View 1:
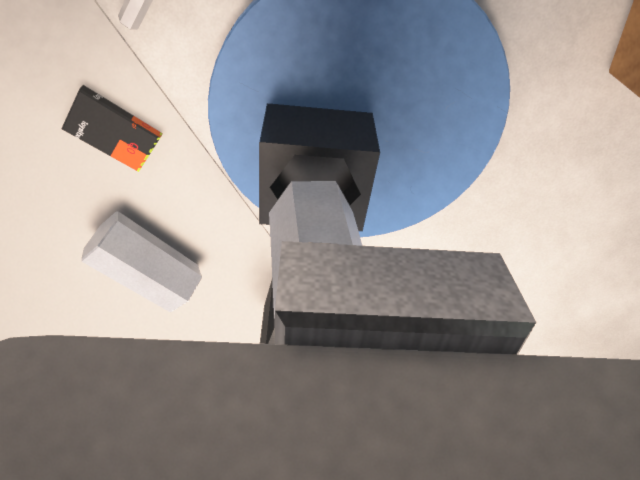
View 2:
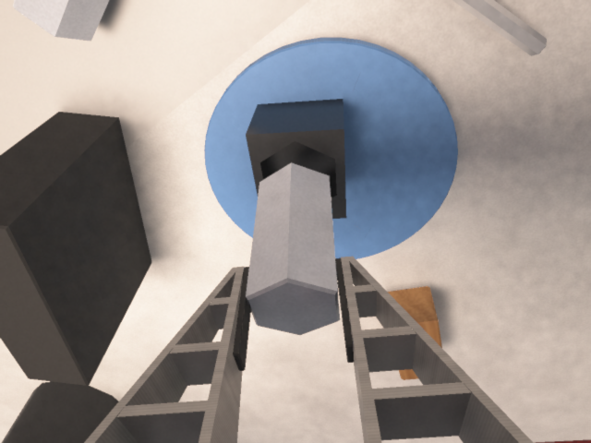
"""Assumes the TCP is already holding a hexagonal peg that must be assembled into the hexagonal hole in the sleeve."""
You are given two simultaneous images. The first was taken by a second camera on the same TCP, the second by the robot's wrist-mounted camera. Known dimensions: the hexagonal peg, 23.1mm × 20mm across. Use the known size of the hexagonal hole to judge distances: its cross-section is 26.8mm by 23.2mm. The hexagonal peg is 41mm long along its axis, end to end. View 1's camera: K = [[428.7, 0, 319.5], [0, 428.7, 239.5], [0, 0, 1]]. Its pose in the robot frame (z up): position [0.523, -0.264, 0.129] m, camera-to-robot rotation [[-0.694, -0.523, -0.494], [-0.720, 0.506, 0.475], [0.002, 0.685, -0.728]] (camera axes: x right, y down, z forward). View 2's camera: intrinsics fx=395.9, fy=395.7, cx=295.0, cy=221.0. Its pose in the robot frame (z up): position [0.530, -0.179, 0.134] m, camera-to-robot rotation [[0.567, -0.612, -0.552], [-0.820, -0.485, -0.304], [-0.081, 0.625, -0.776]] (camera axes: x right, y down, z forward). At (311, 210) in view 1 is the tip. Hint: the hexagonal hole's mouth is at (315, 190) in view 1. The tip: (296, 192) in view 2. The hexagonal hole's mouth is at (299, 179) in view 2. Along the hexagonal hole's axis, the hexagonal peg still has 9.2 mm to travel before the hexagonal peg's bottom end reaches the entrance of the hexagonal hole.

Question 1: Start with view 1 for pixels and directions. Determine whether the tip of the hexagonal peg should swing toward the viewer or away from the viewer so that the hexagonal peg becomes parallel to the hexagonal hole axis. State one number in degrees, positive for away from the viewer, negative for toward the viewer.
-3

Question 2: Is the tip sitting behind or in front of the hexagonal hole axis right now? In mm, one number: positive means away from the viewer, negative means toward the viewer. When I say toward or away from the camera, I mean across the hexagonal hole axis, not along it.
0

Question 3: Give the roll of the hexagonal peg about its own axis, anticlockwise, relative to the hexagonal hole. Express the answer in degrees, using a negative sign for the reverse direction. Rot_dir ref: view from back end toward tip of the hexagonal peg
1

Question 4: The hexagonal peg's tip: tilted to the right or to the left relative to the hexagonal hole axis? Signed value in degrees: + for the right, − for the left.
-7

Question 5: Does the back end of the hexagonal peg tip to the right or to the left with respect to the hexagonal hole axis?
right

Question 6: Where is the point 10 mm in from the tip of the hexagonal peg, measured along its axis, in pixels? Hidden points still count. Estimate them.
(315, 234)

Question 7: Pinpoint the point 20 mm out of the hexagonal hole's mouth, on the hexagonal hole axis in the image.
(315, 237)

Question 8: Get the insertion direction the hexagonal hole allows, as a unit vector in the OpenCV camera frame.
[0.00, -0.69, 0.73]

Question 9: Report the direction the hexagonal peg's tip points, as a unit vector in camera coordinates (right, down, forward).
[-0.12, -0.65, 0.75]

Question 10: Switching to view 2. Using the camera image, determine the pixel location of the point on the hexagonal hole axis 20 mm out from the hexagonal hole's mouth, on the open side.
(293, 218)

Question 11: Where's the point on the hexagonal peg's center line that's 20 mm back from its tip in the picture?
(295, 243)

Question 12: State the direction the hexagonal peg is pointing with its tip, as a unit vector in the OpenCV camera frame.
[0.01, -0.71, 0.71]

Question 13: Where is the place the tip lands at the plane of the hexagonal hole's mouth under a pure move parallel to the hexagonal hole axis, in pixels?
(298, 176)

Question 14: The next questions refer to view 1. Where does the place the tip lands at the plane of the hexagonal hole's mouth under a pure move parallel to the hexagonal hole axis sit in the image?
(311, 190)
